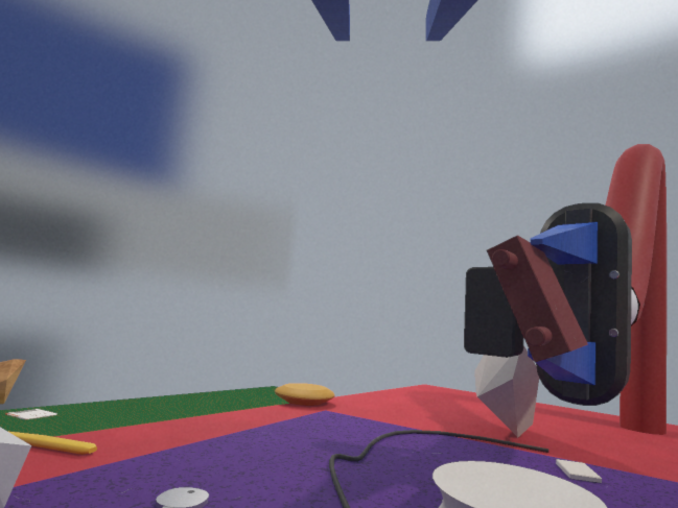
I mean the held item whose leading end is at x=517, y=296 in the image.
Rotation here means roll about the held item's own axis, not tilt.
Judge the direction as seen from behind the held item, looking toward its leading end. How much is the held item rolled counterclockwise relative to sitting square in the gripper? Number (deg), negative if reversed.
-24.3
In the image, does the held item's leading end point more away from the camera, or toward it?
Toward
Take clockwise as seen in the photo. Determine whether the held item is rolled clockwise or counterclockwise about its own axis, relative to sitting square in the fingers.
Counterclockwise
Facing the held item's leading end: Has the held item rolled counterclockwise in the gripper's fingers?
Yes
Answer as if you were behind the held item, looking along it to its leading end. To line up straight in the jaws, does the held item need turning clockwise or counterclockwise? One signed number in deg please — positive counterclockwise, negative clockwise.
24.3
